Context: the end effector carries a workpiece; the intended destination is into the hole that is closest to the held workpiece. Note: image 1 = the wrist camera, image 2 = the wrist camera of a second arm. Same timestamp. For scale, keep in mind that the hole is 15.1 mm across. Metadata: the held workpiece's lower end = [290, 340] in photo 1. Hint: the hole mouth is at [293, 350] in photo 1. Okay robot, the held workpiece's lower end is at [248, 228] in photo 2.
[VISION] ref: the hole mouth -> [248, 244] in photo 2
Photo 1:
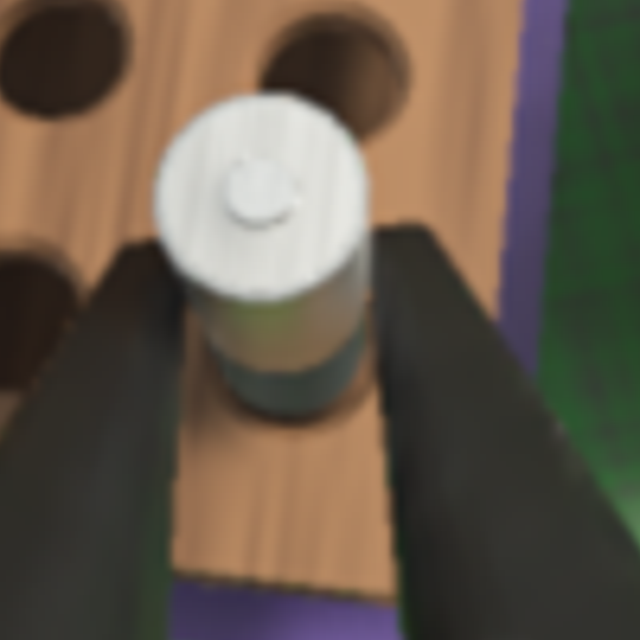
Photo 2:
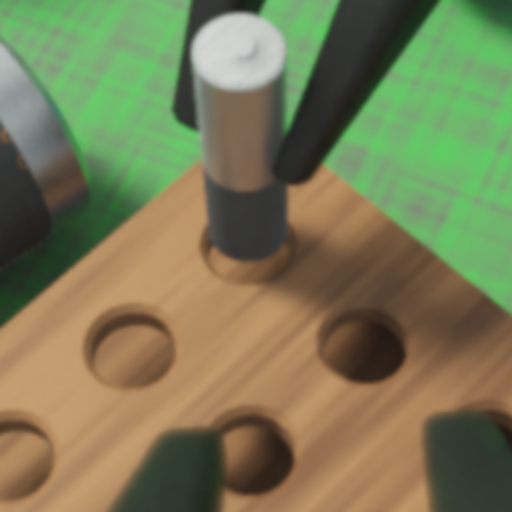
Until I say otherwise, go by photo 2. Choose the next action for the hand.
It's lined up and straight, so push it straight in.
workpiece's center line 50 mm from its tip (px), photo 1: [260, 194]
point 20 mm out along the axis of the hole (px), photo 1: [283, 306]
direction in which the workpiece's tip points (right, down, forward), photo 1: [0.05, 0.28, 0.96]
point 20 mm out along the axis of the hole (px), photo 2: [245, 182]
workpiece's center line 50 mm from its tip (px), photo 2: [239, 49]
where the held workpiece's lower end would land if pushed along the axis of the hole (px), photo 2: [248, 244]
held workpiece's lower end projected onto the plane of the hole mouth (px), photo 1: [292, 350]
